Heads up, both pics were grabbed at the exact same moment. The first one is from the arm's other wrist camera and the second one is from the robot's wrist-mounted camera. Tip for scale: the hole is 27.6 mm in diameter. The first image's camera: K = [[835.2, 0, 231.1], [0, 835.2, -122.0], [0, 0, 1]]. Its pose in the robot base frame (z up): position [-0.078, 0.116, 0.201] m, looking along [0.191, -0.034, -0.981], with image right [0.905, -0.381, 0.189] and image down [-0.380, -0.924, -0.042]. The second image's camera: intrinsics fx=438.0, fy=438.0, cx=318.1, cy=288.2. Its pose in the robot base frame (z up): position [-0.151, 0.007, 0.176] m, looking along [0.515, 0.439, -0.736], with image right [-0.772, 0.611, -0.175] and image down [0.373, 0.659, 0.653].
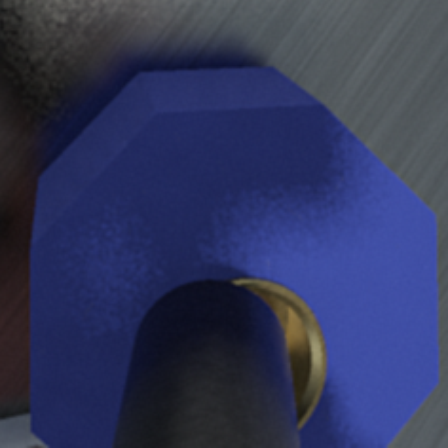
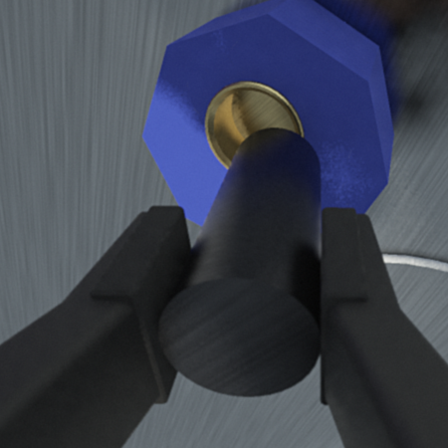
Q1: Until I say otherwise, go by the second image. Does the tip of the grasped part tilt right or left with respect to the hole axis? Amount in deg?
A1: left, 10°

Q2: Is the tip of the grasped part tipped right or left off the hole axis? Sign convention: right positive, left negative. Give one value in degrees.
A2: -10

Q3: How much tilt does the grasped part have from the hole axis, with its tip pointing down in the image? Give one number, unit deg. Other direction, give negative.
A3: 5

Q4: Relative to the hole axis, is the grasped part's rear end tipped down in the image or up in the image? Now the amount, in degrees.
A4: up, 5°

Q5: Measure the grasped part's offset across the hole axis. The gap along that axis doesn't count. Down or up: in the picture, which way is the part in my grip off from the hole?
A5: down

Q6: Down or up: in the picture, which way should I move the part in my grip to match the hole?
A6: up
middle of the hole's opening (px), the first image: (244, 370)
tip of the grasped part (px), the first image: (210, 357)
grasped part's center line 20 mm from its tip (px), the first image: (207, 434)
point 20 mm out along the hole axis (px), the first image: (268, 435)
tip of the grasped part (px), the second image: (277, 172)
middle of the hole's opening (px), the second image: (253, 136)
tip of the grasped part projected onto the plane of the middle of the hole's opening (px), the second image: (285, 157)
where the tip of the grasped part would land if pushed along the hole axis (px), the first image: (200, 327)
